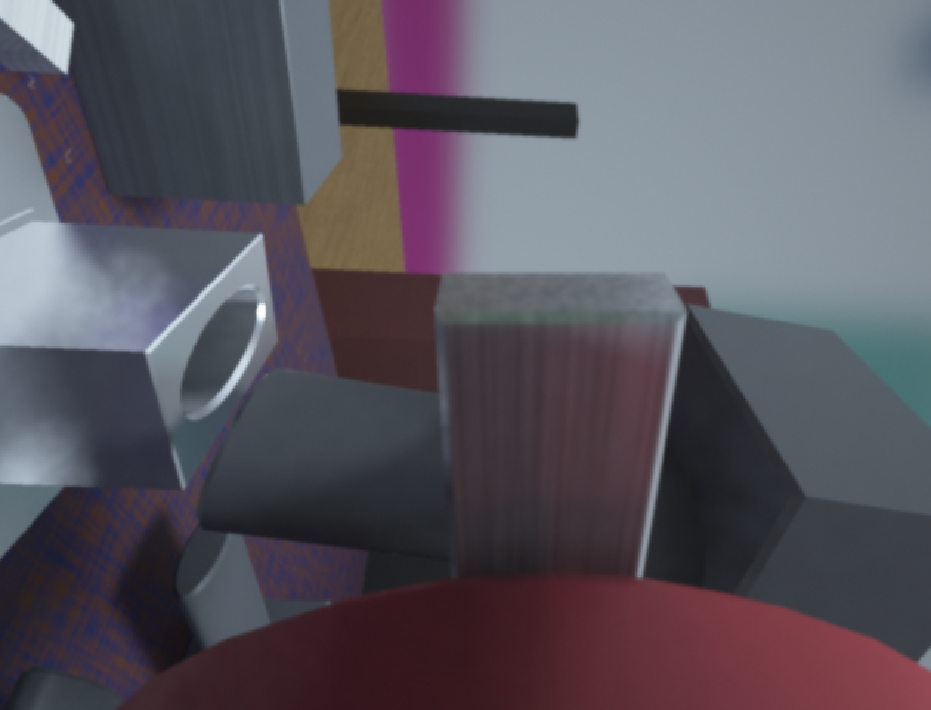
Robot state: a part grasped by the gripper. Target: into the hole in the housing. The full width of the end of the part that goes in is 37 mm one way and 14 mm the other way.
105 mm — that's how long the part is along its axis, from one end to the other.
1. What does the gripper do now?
Tilt the part's tail end 7 degrees up in the image and 5 degrees toward the camera, pivoting on its tip. Move the part 15.6 mm up in the image and 13.6 mm away from the camera. Then push it straight in.

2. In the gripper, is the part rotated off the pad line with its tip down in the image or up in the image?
Up
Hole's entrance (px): [229, 345]
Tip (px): [239, 437]
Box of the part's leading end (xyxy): [196, 373, 271, 520]
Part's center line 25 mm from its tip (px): [395, 460]
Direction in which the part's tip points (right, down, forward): [-0.98, -0.16, -0.11]
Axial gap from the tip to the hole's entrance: 8.3 mm
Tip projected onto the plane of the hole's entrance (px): [187, 435]
